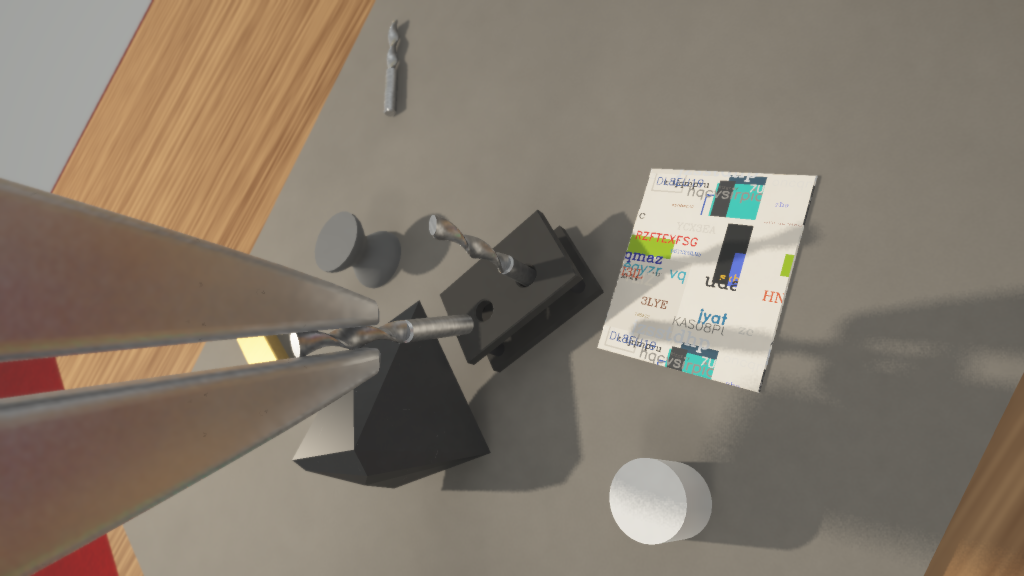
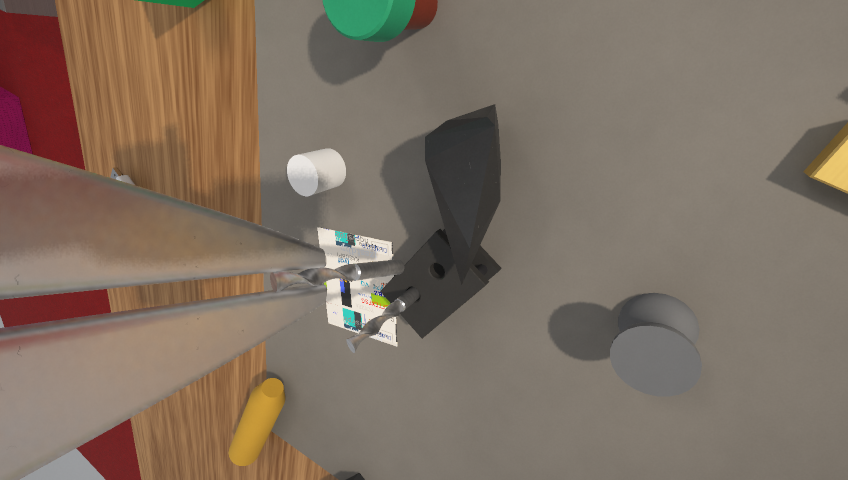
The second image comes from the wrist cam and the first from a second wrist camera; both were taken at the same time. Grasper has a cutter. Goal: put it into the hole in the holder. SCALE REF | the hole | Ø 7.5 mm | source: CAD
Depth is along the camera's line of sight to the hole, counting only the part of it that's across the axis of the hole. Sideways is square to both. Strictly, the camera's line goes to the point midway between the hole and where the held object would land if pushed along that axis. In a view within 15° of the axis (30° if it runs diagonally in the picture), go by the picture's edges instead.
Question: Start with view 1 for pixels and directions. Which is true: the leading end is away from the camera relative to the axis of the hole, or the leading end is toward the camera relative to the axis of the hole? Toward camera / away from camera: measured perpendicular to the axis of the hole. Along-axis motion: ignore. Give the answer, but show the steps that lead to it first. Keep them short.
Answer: View 1: leading end at (466, 324), hole at (483, 310)
View 2: leading end at (399, 266), hole at (436, 271)
Let g be the gap along the axis, d the offset away from view 1's camera, and s the offset downward in view 1
s ≈ 6.1 mm
In view 1 it looks 3.1 mm out along the axis: 0.66 g + 0.75 d - 0.02 s = 3.1
In view 2 it looks 10.8 mm out along the axis: 0.61 g - 0.51 d - 0.61 s = 10.8
Solving: g = 15.8 mm, d = -9.6 mm
Answer: Toward

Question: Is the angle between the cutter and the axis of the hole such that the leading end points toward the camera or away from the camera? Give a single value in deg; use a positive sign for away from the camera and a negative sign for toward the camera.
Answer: +7

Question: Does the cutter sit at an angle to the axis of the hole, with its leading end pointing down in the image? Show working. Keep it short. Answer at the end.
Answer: Leading end at (466, 324)
50 mm back along its center line: (334, 339)
If it were straight, that would be at (336, 275)
The difference has a component of 60.1 px down in the image
At about 4.24 px/mm, that's 60.1 / 4.24 = 14.2 mm
Its rear end leans asin(14.2 / 50) = 16° that way, so its leading end points up in the image
Answer: No

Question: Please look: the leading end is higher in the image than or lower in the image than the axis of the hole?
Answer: Lower

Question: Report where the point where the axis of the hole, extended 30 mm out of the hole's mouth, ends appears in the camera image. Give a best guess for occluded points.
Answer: (422, 285)

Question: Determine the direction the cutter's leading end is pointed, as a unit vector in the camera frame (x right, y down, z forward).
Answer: [0.56, -0.02, 0.83]

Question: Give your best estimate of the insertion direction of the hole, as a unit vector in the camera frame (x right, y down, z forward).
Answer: [0.57, 0.28, 0.77]

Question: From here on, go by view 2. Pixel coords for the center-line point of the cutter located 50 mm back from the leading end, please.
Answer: (302, 278)

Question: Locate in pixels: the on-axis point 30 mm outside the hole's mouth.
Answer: (399, 301)

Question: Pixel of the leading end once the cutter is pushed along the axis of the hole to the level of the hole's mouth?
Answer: (418, 253)

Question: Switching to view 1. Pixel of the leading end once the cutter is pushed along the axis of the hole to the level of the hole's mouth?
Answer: (497, 335)

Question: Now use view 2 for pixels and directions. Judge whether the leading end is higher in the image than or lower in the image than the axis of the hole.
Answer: Higher

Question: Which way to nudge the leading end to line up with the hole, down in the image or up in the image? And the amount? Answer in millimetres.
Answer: Down, 11.1 mm
